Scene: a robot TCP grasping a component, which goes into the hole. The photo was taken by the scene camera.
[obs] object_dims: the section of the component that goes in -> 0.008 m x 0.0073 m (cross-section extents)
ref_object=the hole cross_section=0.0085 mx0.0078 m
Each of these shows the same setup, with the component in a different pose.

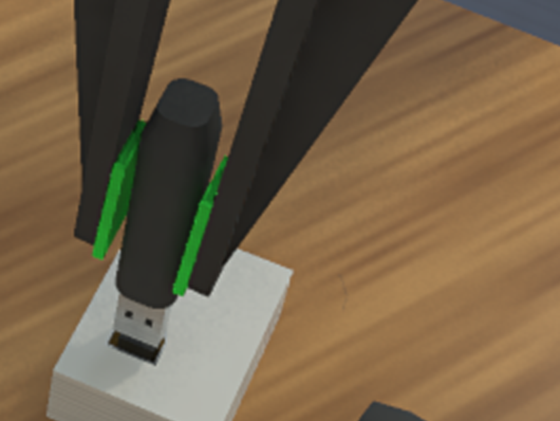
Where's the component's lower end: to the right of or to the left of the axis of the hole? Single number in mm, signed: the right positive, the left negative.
0.1
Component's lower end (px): (142, 323)

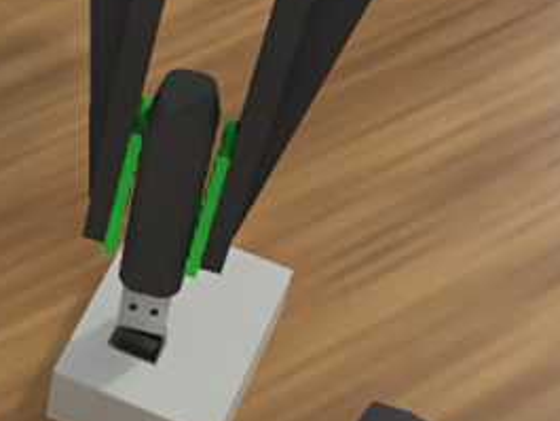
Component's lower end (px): (143, 313)

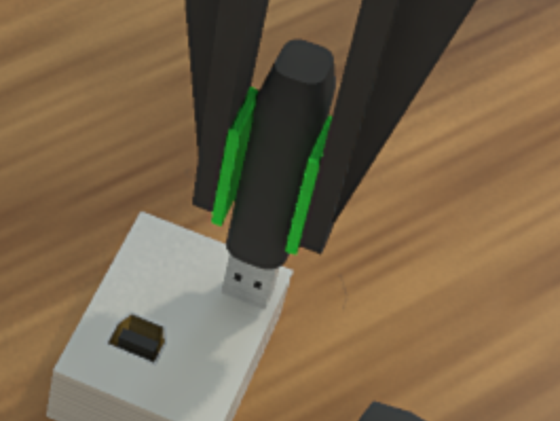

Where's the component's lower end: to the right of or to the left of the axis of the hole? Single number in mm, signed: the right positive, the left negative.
16.1
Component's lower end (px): (249, 288)
